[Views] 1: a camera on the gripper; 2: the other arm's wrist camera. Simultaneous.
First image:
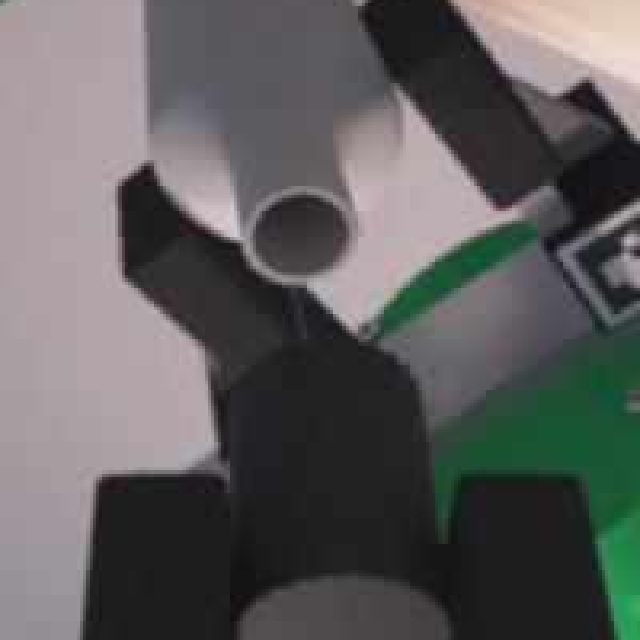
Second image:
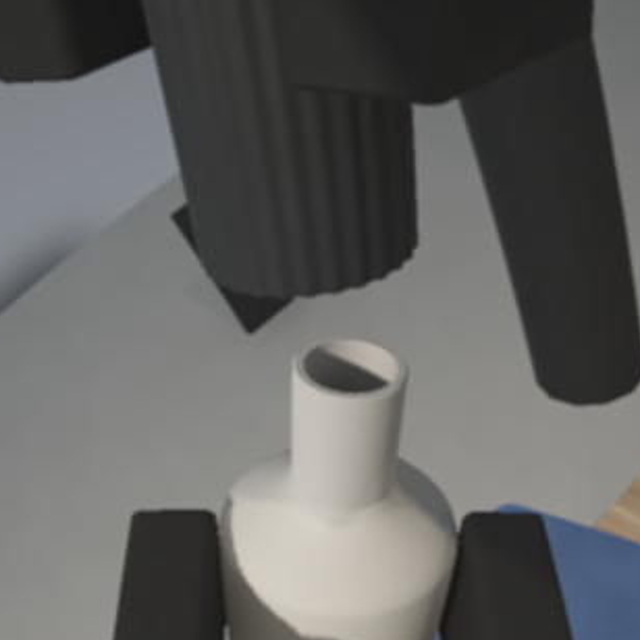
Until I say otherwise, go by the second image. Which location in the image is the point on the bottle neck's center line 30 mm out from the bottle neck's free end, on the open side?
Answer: (368, 68)

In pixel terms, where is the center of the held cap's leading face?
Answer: (308, 242)

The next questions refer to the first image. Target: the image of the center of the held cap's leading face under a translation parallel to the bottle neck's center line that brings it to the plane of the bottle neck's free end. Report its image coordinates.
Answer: (305, 306)

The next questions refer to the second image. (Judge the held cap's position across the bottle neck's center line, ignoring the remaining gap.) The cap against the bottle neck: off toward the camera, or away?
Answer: toward the camera

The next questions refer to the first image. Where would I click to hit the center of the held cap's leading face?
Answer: (326, 408)

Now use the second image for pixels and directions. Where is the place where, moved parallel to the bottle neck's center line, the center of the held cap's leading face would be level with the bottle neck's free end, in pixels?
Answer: (304, 406)

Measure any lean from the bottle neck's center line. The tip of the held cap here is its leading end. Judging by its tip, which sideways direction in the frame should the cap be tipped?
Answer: Left

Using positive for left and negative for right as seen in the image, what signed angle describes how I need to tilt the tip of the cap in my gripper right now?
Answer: 7°

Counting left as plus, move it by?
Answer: -4.2 mm

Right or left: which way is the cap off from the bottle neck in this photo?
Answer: It's off to the left.

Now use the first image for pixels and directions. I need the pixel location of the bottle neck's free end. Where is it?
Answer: (300, 236)

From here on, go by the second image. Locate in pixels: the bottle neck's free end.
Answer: (350, 365)

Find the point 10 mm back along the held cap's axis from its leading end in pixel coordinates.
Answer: (293, 128)

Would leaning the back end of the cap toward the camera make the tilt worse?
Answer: Yes
